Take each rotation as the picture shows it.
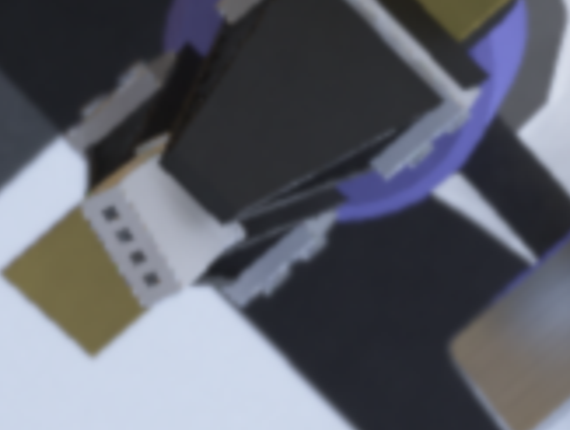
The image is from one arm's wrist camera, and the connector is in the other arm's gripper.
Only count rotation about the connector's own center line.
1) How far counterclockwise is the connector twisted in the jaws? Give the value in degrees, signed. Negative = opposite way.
-15
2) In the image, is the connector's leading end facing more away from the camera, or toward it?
toward
